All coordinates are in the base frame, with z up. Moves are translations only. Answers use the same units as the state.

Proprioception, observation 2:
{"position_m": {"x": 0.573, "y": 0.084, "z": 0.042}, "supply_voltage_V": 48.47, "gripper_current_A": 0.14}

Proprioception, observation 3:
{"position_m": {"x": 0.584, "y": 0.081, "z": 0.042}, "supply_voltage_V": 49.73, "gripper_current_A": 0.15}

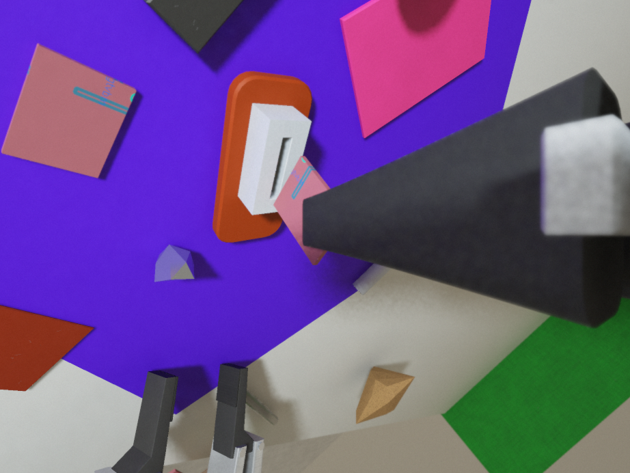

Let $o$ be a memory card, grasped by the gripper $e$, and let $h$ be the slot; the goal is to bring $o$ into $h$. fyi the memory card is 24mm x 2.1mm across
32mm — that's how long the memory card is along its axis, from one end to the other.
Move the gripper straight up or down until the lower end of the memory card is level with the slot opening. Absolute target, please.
{"x": 0.584, "y": 0.081, "z": 0.040}
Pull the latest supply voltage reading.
49.73 V
